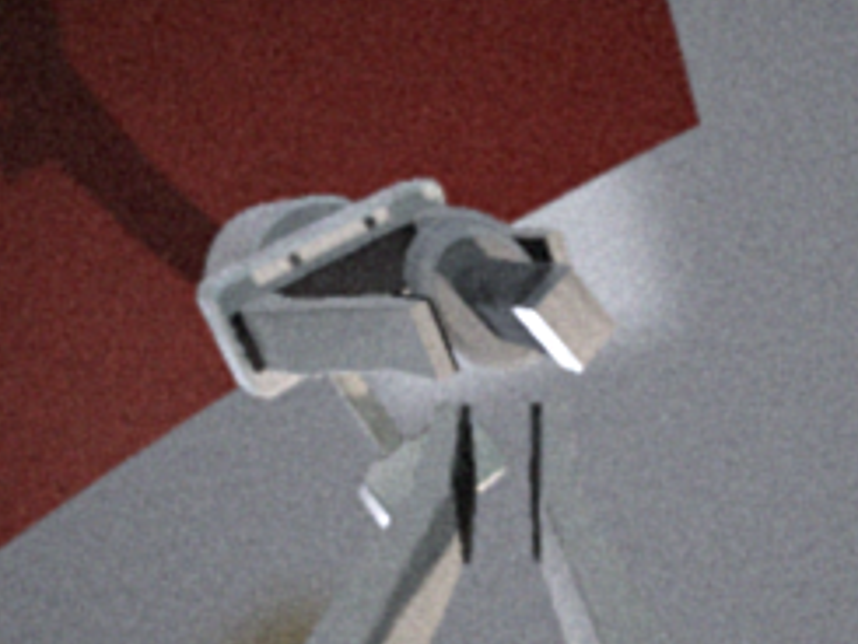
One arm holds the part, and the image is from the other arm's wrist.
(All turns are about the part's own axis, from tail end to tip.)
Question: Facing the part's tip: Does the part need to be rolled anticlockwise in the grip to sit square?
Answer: no
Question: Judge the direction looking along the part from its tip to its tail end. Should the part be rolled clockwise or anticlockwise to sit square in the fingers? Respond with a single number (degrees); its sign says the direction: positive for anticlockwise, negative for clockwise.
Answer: -21.3
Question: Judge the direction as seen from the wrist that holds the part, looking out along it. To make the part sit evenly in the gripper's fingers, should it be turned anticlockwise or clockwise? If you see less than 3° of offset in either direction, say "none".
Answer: anticlockwise
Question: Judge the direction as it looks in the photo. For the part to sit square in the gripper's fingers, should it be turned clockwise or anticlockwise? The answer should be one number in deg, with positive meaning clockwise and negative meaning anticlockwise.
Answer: 21.3
